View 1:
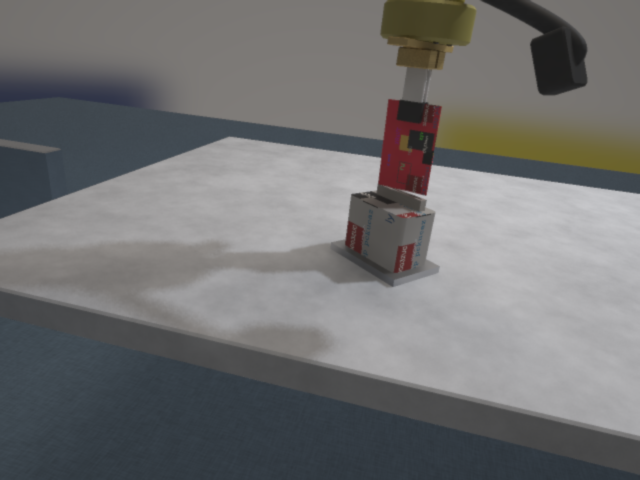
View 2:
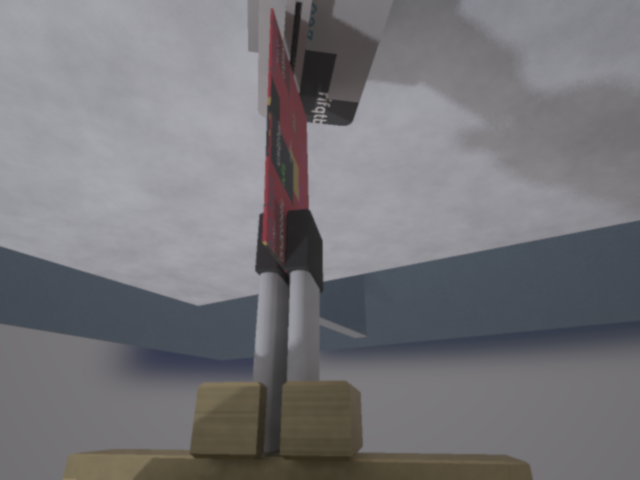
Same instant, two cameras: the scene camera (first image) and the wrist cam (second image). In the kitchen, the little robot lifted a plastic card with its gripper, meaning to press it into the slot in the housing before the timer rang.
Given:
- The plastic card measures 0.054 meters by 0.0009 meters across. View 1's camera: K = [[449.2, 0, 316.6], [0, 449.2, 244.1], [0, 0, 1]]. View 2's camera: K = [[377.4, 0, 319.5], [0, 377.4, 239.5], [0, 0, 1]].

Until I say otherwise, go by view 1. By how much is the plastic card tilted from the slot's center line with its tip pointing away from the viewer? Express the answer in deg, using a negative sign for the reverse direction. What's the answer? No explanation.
1
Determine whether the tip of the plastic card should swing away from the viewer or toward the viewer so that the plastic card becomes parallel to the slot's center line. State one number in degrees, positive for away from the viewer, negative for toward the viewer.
-1
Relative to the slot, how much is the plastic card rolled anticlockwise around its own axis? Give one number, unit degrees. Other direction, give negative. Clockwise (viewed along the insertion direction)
19
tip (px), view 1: [401, 189]
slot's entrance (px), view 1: [401, 191]
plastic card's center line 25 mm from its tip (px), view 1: [405, 165]
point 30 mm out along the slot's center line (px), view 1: [406, 162]
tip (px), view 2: [291, 73]
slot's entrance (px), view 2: [291, 70]
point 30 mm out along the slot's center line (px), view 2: [289, 128]
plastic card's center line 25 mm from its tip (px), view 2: [291, 121]
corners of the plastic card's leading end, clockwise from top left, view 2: [271, 11], [274, 11], [306, 117], [304, 118]
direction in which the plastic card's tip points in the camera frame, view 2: [-0.03, -0.91, 0.42]
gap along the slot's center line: 2 mm
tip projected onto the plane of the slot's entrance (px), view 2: [291, 70]
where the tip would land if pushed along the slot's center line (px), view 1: [401, 191]
